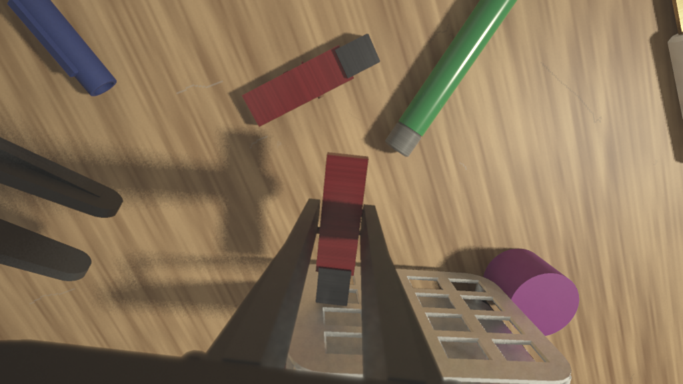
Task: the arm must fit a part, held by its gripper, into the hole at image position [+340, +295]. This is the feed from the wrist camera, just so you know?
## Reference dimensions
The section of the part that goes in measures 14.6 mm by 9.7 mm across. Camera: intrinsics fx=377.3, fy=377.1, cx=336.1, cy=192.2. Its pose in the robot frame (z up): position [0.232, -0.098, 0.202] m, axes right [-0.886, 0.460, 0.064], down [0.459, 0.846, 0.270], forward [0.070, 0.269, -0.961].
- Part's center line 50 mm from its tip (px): (343, 196)
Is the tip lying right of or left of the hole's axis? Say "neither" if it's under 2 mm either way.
Left
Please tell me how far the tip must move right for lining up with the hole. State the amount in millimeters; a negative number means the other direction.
4
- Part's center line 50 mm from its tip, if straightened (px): (342, 196)
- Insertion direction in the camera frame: [-0.10, 0.96, 0.26]
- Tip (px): (331, 298)
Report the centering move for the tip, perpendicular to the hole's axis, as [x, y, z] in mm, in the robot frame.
[-4.2, 2.7, -7.2]
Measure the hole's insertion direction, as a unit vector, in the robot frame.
[0.55, 0.84, 0.00]
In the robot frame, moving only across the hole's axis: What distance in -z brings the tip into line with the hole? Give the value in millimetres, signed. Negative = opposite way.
7
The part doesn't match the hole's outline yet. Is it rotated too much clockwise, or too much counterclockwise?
It's rotated too much clockwise.
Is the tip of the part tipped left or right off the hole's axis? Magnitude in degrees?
Left, 0.2°
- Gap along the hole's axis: 2 mm
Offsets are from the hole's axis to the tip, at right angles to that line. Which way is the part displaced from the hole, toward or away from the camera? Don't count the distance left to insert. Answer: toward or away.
toward
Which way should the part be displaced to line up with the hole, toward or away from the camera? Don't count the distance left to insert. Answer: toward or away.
away
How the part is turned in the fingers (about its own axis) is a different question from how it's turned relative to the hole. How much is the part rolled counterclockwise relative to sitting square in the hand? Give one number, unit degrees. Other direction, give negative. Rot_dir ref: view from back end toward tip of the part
0.0
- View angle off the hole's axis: 59.7°
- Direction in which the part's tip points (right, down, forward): [-0.10, 0.95, 0.28]
